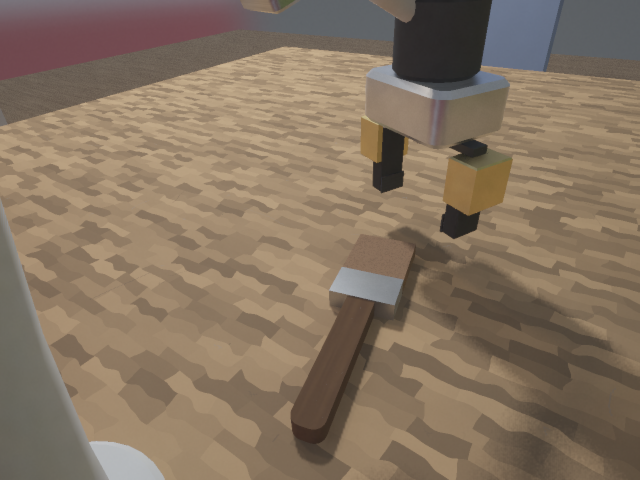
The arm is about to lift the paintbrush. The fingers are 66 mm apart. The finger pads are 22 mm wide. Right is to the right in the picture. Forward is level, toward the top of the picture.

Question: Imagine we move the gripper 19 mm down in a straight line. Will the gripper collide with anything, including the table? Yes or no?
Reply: No
